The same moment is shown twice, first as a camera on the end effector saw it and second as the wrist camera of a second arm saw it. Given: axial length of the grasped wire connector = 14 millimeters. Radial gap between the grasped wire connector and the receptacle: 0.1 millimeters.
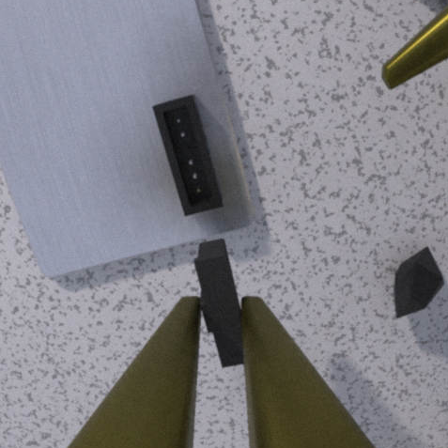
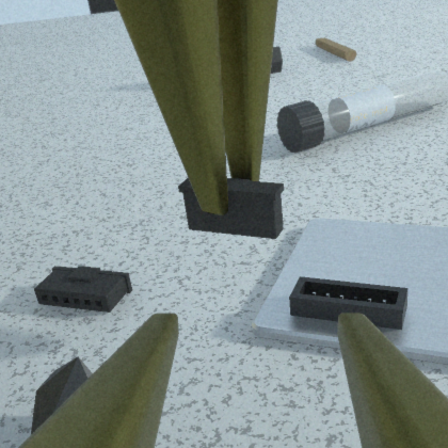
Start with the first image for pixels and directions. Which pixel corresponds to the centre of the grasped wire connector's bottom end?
x=223, y=289

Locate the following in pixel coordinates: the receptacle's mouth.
x=188, y=157

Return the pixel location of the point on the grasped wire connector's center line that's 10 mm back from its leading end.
x=223, y=306

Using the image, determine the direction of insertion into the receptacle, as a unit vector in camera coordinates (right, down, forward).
[0.00, -0.37, 0.93]

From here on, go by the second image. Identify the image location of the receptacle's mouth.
x=348, y=292

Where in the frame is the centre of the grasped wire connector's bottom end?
x=235, y=229

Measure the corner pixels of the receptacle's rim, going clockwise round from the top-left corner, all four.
x=304, y=281, x=399, y=291, x=395, y=304, x=298, y=293

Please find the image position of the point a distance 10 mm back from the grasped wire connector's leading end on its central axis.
x=231, y=198

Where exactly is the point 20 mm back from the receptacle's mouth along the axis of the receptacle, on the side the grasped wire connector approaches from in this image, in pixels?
x=347, y=233

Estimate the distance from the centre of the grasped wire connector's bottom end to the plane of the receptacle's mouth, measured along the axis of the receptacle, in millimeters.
19 mm

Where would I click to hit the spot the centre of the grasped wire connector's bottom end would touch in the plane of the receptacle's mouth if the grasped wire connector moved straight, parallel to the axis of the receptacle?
x=241, y=283

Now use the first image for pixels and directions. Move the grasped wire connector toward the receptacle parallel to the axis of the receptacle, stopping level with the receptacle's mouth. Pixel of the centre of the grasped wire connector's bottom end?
x=223, y=262

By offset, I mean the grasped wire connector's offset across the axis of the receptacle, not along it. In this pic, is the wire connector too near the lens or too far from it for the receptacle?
Too far

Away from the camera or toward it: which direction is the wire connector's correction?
Toward the camera.

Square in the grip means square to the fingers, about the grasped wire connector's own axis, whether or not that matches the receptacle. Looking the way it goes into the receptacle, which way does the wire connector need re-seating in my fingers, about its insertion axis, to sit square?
Clockwise

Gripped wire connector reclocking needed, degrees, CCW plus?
-13°

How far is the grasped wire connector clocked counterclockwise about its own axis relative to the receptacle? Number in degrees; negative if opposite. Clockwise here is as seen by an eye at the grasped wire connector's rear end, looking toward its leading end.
-2

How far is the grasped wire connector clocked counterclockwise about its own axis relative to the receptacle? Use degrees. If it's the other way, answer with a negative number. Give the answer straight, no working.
-2

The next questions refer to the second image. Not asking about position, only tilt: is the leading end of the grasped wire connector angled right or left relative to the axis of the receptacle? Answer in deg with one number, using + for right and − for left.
0
